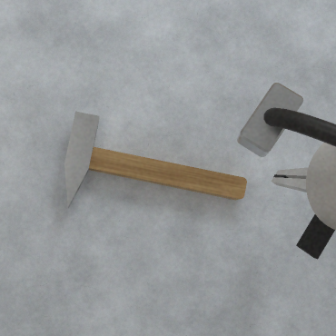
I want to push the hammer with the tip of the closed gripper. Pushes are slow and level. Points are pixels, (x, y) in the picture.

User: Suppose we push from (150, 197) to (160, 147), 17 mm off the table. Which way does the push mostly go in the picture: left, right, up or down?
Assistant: up

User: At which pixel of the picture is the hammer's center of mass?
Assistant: (88, 154)

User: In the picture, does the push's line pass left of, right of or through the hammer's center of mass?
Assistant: Right of it

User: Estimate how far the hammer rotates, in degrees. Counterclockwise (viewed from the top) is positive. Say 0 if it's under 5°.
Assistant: 28
